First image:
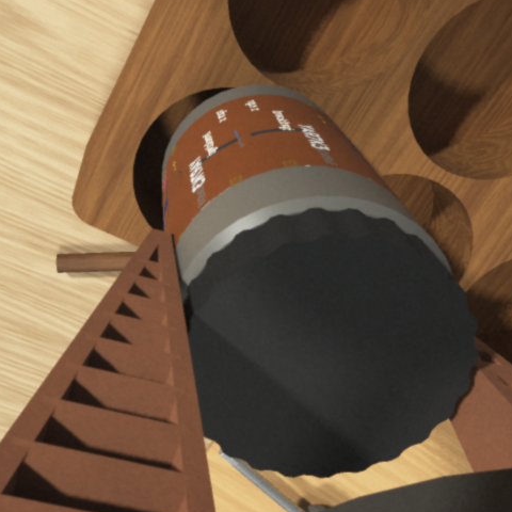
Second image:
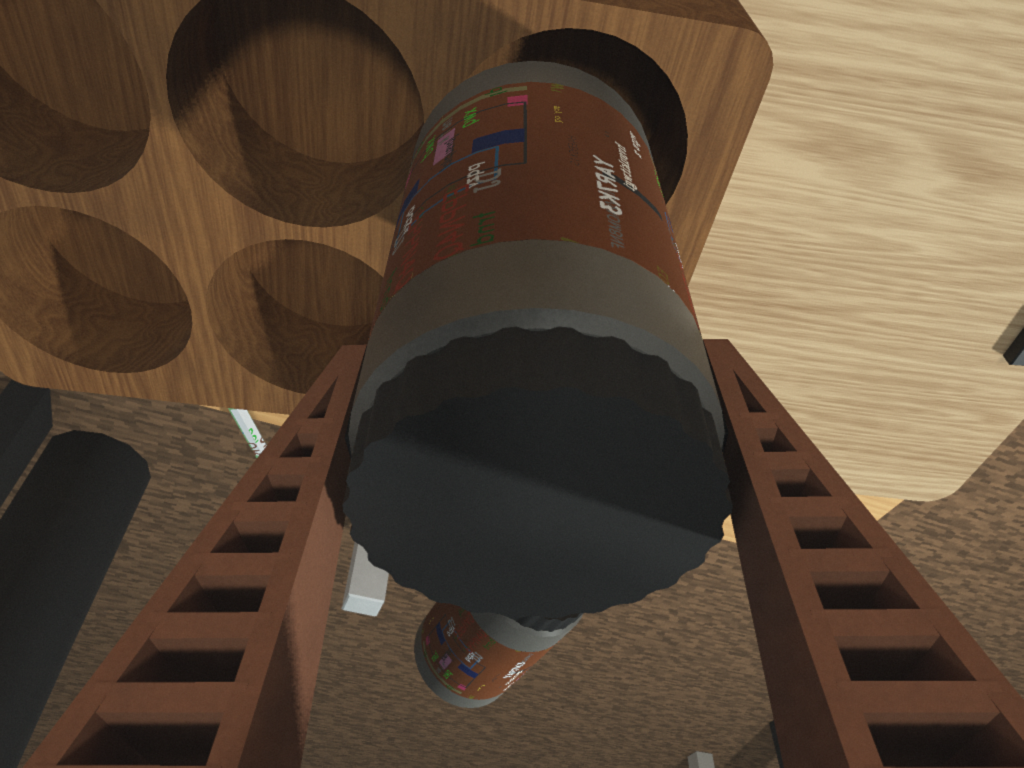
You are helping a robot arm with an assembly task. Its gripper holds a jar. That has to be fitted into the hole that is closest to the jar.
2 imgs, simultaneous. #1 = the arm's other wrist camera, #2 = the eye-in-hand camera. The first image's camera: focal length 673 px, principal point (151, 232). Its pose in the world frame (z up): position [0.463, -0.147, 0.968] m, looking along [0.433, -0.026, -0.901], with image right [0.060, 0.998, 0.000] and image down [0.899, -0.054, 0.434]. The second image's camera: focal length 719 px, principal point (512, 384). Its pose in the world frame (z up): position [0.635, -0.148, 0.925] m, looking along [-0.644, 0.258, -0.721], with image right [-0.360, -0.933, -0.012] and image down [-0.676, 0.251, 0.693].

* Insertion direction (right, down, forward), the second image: [0.01, -0.69, 0.72]
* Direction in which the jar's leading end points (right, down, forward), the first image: [0.00, -0.43, 0.90]
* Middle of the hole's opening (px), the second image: (564, 157)
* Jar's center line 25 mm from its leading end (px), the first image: (263, 202)
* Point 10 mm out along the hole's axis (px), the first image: (226, 188)
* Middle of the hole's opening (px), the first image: (223, 177)
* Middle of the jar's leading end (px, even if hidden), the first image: (252, 173)
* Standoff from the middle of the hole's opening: 2 mm
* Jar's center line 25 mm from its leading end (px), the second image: (532, 231)
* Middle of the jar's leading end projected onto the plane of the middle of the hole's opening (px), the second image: (531, 175)
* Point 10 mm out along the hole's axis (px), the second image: (565, 175)
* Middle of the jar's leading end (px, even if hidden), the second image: (531, 180)
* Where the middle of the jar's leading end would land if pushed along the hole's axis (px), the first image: (251, 171)

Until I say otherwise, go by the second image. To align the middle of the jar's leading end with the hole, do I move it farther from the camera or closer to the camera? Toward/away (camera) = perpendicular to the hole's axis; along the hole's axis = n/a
Closer

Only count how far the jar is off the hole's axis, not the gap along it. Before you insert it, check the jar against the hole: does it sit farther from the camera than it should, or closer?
Farther
